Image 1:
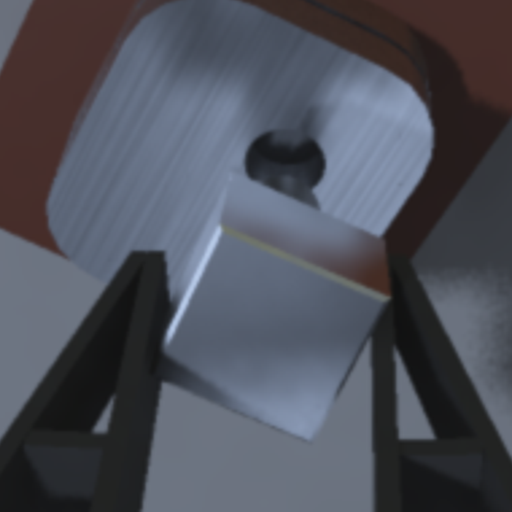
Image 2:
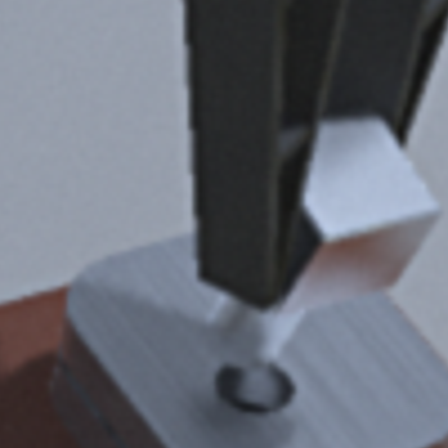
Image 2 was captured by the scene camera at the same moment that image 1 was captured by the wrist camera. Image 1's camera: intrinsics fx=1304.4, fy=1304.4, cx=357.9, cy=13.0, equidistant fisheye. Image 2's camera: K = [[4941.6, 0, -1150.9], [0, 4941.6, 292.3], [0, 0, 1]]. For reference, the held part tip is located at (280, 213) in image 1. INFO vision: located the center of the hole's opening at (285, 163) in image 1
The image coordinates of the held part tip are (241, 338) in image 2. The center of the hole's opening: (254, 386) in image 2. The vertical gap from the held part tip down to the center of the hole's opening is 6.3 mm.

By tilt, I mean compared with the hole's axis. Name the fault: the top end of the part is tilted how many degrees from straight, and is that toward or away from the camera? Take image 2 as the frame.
7 degrees toward the camera
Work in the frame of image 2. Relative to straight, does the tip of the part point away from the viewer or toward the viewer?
away
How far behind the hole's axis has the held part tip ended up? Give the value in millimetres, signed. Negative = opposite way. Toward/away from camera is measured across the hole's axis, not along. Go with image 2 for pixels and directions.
1.6
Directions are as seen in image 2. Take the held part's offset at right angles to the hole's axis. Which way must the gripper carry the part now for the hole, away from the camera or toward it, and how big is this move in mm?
Toward the camera, 1.6 mm.
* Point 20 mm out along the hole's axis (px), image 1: (277, 260)
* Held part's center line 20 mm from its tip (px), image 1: (273, 276)
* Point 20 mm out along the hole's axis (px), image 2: (277, 272)
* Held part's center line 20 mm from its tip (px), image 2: (298, 246)
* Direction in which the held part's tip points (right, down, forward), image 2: [-0.14, 0.58, 0.80]
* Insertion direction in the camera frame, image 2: [0.05, 0.73, 0.68]
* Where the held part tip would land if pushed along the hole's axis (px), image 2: (234, 373)
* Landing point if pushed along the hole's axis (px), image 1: (283, 184)
